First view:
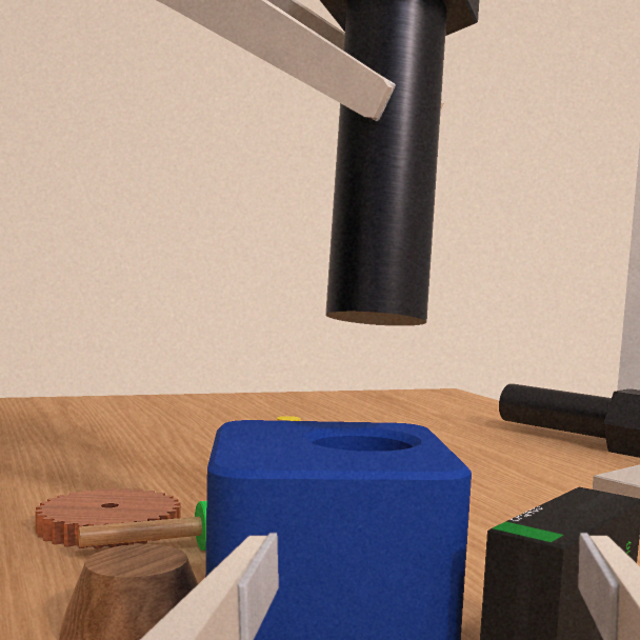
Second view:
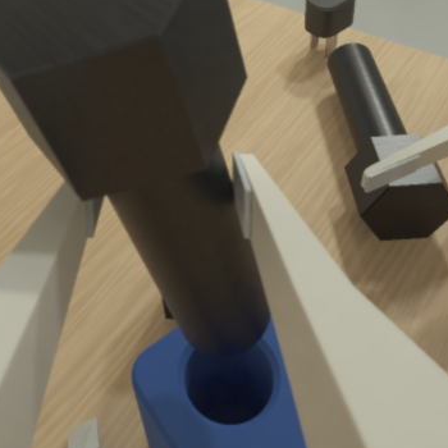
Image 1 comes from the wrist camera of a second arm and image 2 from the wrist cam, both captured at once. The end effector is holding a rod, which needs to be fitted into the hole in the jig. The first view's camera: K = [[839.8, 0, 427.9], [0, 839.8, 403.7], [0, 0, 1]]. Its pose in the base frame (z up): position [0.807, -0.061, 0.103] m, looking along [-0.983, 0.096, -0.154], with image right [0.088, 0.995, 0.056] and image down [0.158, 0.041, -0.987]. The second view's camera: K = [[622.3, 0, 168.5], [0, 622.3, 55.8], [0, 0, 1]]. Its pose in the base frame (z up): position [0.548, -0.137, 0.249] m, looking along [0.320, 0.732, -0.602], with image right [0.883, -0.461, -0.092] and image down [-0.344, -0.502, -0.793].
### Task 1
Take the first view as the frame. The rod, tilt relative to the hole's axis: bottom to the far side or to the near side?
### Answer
Near side
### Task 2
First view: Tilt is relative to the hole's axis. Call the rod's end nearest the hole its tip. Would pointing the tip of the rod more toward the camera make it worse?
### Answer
Yes
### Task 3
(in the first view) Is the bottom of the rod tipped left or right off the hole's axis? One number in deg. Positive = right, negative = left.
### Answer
-1
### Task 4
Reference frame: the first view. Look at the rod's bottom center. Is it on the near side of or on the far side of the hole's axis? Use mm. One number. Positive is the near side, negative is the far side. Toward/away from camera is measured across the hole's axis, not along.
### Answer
1.1
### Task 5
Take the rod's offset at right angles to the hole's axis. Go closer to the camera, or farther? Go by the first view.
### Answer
Farther.
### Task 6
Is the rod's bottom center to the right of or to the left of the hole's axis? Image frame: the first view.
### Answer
Right
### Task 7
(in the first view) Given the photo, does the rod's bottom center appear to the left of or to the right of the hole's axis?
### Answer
Right
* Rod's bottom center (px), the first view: [376, 319]
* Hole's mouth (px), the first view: [362, 438]
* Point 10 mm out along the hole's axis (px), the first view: [364, 400]
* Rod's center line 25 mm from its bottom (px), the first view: [382, 221]
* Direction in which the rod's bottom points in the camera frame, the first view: [-0.06, 1.00, -0.03]
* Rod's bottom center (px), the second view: [223, 309]
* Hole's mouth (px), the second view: [228, 373]
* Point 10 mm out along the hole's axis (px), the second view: [227, 357]
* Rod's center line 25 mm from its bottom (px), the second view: [203, 260]
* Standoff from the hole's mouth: 31.4 mm
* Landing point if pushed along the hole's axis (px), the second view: [227, 365]
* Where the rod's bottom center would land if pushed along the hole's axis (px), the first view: [370, 439]
